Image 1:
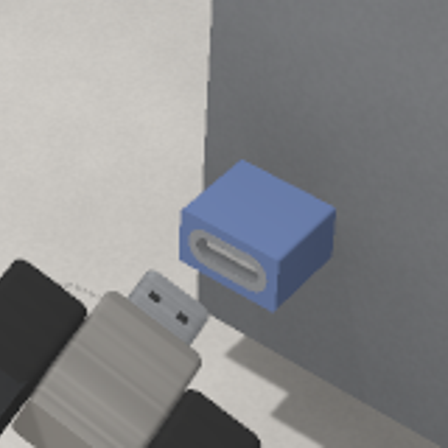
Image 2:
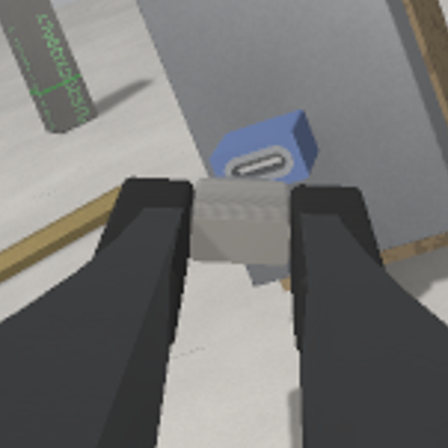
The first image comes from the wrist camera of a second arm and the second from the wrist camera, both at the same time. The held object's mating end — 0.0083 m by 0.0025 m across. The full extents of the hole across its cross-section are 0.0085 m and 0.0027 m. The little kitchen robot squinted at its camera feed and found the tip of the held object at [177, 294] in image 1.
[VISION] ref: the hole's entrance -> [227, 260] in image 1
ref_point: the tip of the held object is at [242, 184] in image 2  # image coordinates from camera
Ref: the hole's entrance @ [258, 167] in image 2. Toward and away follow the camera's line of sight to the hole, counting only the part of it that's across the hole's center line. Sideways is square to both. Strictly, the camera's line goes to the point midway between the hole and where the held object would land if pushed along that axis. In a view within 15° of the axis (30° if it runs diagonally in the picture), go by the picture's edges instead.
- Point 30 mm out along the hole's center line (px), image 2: [213, 249]
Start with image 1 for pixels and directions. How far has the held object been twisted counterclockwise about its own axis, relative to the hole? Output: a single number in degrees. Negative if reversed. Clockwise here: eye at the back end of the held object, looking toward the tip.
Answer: -24
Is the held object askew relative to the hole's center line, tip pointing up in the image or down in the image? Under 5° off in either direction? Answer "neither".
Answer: Up
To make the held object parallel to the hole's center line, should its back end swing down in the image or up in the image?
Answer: Up
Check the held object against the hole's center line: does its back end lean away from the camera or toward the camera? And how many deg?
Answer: Toward, 6°
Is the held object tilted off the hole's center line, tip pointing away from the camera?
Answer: Yes
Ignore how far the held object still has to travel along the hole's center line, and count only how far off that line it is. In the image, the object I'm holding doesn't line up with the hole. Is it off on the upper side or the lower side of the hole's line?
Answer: upper
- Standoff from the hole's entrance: 8.1 mm
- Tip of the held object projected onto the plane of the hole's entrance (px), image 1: [222, 254]
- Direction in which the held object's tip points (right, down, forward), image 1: [0.43, -0.42, 0.80]
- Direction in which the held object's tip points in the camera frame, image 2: [0.06, -0.23, 0.97]
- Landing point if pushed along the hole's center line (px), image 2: [253, 165]
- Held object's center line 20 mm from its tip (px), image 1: [89, 419]
